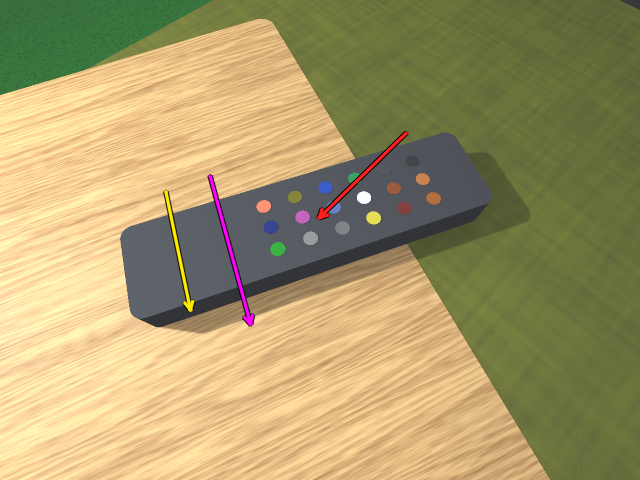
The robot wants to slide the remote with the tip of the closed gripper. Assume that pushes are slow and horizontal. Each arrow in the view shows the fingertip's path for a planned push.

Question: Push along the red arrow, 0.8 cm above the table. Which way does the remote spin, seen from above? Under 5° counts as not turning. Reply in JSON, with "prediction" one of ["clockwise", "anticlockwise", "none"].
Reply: {"prediction": "clockwise"}
